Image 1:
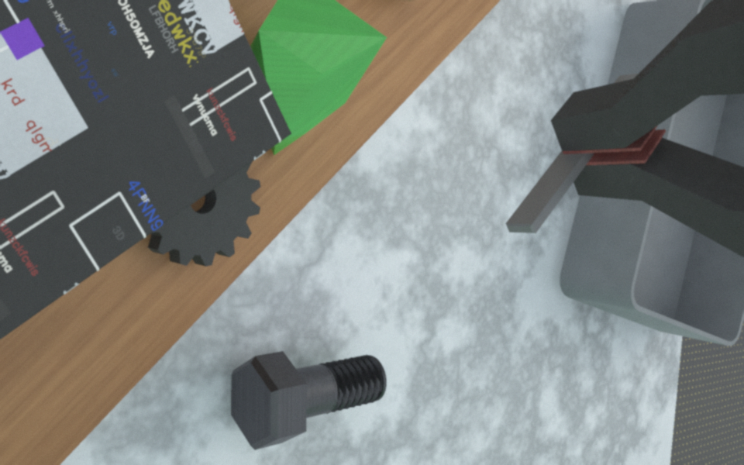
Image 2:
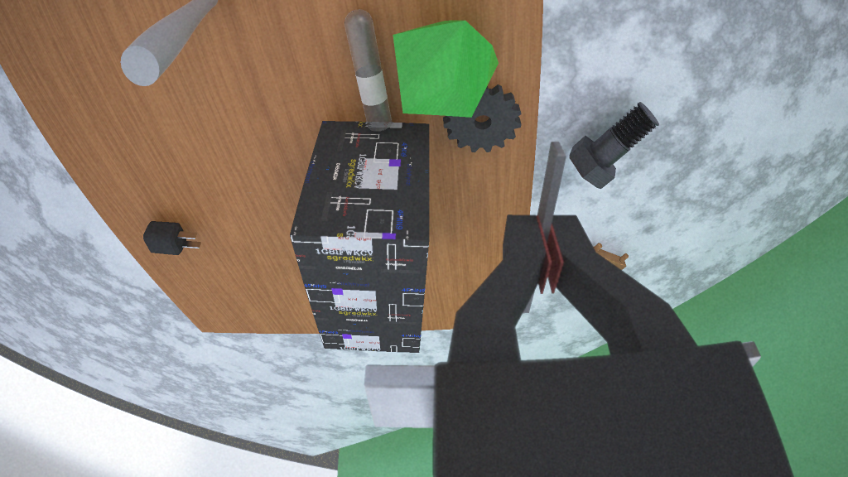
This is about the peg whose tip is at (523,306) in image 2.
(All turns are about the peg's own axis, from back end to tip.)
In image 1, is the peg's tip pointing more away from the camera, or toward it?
toward

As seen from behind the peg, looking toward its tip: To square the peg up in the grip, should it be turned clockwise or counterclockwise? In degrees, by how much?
0 deg
